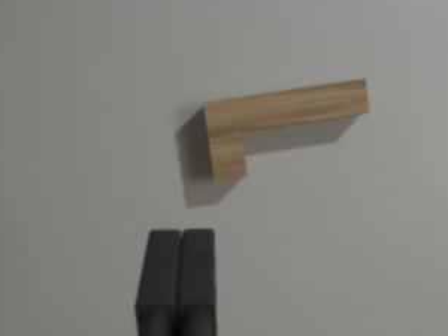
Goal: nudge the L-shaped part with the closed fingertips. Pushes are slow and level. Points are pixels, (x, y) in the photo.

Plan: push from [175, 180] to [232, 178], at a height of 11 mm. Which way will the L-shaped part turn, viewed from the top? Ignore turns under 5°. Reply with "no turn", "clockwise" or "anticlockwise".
anticlockwise
